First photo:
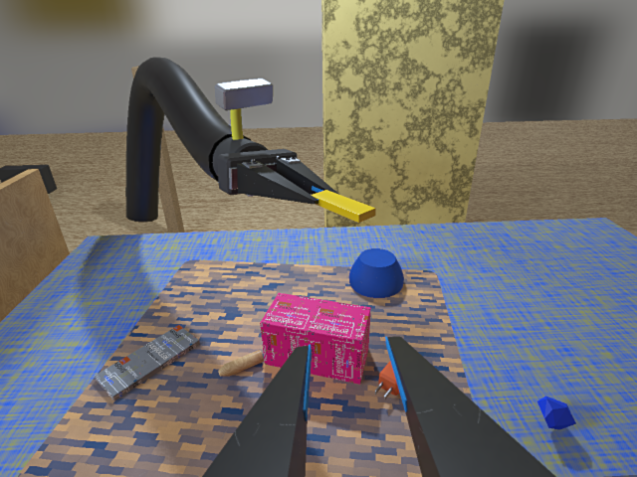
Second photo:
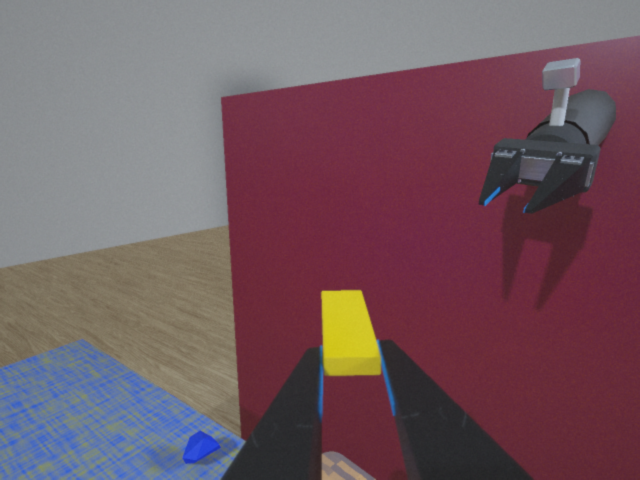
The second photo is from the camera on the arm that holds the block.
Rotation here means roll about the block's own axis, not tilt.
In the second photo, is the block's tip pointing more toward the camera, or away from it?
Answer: Away
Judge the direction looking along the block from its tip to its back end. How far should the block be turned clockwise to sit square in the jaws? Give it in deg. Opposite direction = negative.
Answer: 6.5
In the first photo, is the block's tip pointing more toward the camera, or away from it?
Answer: Toward
